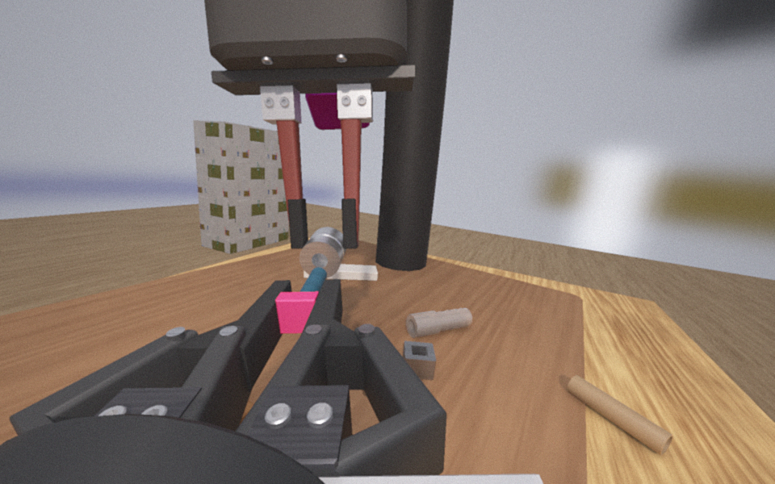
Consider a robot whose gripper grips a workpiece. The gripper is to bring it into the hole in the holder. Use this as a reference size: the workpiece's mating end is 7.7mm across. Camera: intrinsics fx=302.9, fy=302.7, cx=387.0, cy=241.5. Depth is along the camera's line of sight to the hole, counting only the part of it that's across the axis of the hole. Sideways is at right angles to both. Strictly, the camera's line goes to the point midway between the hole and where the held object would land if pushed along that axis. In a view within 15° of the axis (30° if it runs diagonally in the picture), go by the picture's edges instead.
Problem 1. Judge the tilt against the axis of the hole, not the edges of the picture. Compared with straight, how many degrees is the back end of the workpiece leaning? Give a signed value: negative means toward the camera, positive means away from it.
-5°
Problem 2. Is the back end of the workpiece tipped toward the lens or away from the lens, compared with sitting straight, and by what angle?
Toward the lens, 5°
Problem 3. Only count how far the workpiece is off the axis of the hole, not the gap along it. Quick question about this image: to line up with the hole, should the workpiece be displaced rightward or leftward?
It should be displaced leftward.
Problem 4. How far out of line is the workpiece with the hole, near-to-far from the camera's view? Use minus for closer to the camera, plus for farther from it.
-3.6 mm
